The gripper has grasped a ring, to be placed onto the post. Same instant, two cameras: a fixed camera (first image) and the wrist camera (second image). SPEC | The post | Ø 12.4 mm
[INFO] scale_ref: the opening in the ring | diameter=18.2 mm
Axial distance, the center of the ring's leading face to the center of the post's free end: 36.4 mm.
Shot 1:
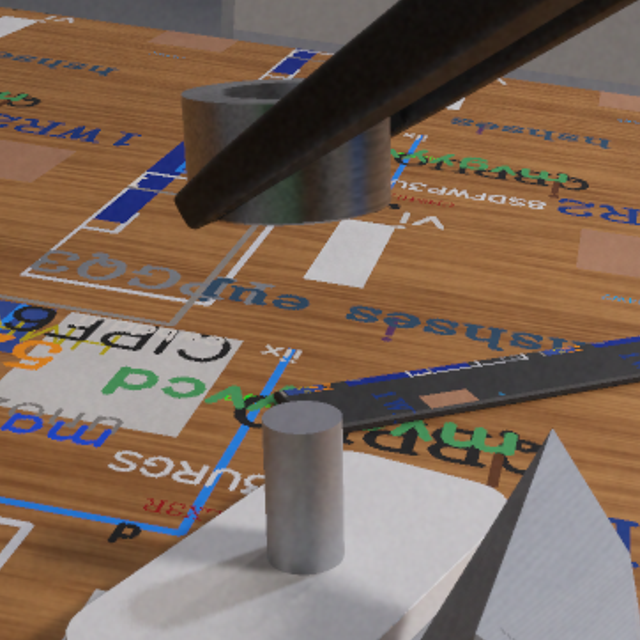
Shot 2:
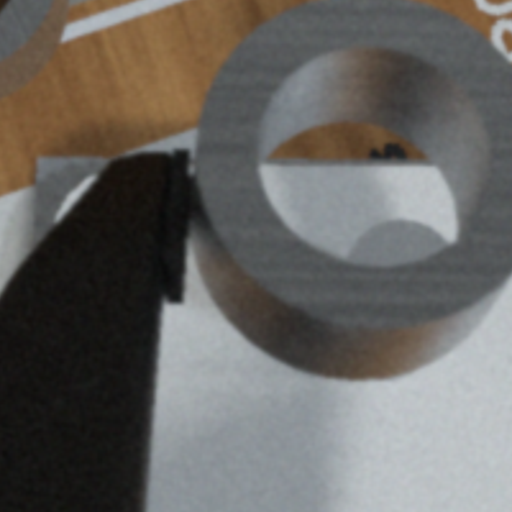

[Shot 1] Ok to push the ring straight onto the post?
No. Tilt the ring's tail end 4° towards the camera, pivoting on its leading end. Move the ring 0.97 cm away from the camera. Then guide it straight on.
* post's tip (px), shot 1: (302, 416)
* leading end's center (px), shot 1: (290, 203)
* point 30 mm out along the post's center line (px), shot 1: (296, 229)
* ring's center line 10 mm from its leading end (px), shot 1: (287, 130)
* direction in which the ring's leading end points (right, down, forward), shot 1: [0.02, 0.95, 0.31]
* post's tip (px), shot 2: (403, 275)
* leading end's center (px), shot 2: (351, 220)
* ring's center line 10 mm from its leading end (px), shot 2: (366, 178)
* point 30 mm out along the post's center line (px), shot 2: (437, 189)
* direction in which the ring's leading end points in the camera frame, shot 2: [-0.09, 0.46, 0.89]
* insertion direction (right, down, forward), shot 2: [-0.04, 0.41, 0.91]
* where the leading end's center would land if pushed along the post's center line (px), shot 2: (324, 321)
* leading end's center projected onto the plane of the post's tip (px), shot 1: (297, 444)
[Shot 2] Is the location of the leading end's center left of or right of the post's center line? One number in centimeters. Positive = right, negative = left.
-0.84
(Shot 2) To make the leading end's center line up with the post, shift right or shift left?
right
